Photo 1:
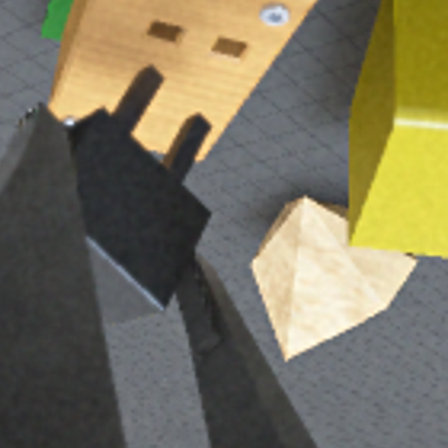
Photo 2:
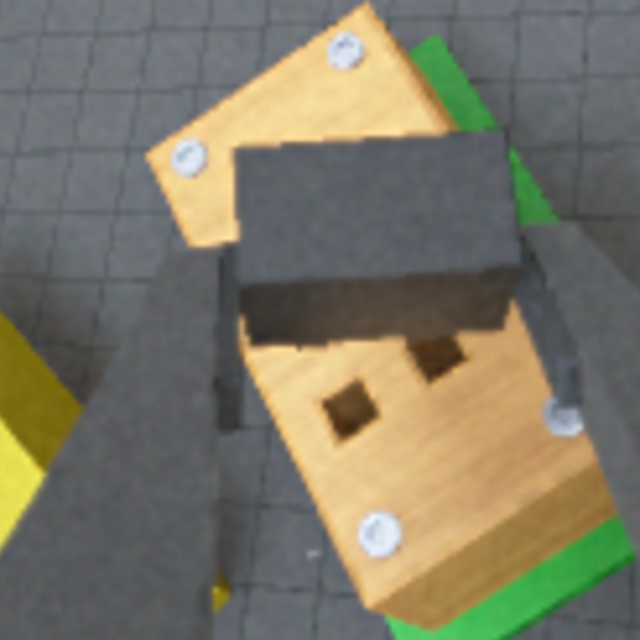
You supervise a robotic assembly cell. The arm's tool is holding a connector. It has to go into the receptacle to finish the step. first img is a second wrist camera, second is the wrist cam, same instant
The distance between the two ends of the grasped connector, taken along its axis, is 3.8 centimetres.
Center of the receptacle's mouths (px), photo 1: (196, 42)
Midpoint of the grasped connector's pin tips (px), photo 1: (175, 98)
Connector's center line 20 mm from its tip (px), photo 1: (128, 180)
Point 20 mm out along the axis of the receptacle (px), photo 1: (185, 141)
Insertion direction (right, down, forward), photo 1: [0.15, -0.83, 0.53]
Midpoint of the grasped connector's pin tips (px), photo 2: (365, 329)
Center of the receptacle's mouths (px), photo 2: (391, 379)
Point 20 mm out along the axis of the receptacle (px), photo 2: (328, 334)
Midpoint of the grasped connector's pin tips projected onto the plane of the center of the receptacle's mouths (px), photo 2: (398, 355)
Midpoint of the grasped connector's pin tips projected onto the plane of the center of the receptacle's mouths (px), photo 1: (182, 45)
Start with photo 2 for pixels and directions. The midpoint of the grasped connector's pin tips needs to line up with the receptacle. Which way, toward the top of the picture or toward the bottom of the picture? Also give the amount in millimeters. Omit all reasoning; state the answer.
Down, 2.7 mm
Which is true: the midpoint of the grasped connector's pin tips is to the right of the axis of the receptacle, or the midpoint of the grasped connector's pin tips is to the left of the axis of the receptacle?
Right
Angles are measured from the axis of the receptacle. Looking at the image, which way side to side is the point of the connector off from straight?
Left
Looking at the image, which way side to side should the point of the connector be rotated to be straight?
Right
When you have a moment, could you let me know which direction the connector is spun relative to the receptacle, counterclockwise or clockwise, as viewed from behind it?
Clockwise
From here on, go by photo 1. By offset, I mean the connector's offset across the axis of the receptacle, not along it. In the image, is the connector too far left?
Yes
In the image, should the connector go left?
No
